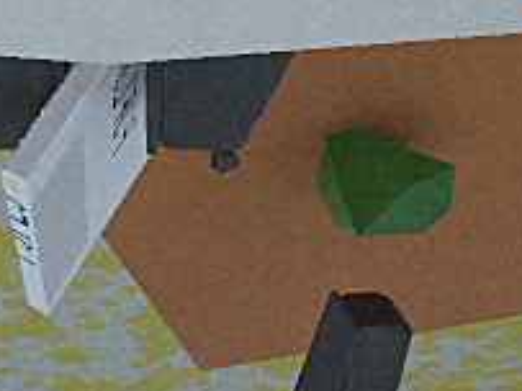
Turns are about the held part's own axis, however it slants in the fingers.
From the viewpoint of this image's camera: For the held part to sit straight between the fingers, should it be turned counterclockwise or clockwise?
counterclockwise

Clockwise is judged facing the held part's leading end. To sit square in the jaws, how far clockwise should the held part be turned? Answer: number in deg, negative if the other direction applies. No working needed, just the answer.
30.8

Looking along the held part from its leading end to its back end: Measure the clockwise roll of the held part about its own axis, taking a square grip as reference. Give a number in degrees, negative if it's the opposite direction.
-30.8
